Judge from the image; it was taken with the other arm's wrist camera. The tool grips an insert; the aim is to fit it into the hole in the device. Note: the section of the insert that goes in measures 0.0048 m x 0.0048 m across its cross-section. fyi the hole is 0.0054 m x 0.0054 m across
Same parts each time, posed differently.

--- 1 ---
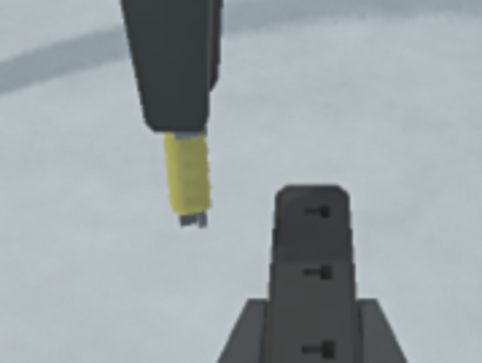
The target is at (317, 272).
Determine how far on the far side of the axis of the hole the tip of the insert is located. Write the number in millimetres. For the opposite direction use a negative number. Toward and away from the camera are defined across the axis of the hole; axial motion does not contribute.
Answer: 7.6
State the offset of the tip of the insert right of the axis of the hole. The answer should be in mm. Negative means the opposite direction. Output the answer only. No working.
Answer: -23.1

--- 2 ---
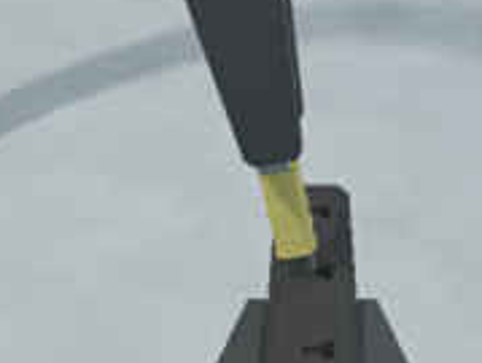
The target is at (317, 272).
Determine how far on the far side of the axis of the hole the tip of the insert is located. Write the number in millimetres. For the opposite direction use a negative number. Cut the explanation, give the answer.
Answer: -0.1
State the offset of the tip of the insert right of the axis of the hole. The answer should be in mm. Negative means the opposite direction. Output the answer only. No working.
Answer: -3.0
